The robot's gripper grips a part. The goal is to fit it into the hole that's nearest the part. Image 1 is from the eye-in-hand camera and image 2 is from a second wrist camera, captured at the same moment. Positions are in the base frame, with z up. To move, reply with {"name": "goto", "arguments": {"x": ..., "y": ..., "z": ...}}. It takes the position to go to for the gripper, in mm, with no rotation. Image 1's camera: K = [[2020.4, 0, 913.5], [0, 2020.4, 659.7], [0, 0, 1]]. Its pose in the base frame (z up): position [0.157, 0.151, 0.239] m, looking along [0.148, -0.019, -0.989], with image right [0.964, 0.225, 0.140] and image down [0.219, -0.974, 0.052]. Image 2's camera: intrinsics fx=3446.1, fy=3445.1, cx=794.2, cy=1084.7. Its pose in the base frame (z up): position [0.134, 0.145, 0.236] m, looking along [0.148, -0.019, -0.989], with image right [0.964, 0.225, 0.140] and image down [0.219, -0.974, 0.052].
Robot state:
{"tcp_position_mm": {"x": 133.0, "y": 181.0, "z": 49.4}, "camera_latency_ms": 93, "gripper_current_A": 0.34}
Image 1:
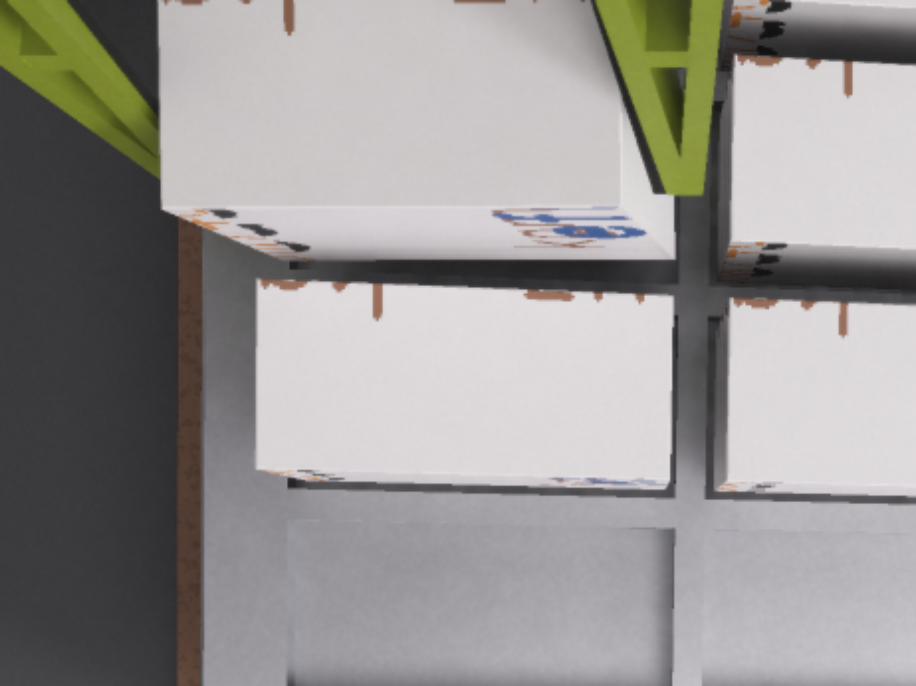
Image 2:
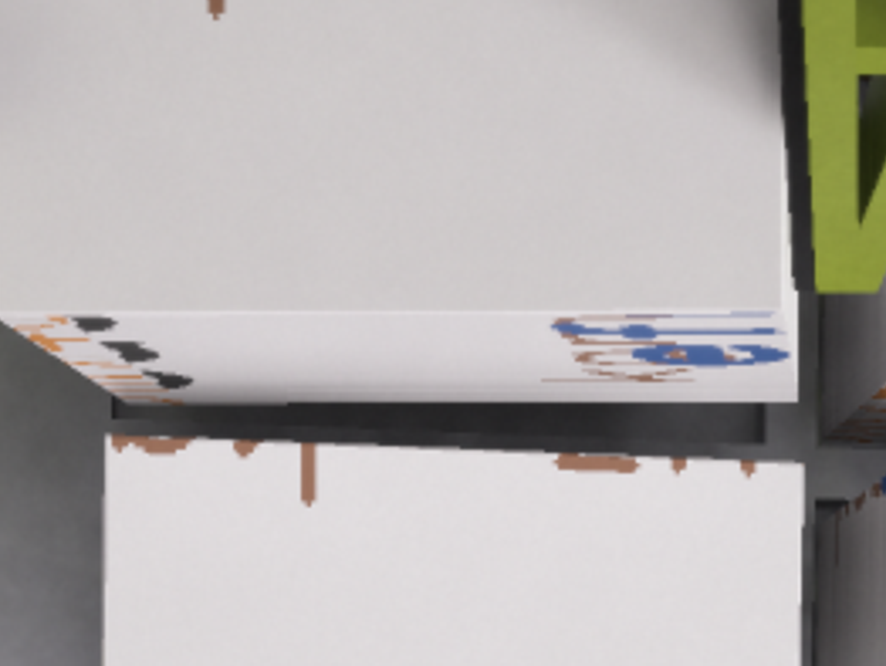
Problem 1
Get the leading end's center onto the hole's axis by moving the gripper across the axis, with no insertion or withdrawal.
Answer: {"name": "goto", "arguments": {"x": 132.3, "y": 182.7, "z": 49.4}}
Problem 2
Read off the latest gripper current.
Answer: 0.34 A
